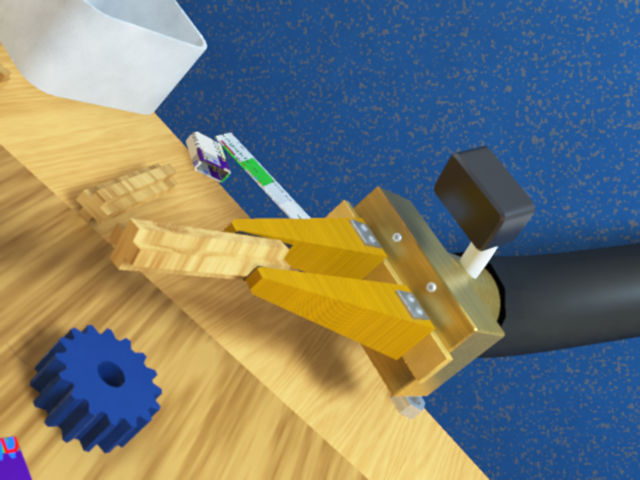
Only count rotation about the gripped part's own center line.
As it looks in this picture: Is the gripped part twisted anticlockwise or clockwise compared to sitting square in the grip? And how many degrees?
15° anticlockwise
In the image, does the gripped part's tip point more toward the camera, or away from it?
Toward
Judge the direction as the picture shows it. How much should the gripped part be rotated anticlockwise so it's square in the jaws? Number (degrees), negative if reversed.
-15
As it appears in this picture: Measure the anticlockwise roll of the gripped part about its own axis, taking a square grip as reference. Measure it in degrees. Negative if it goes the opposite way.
+15
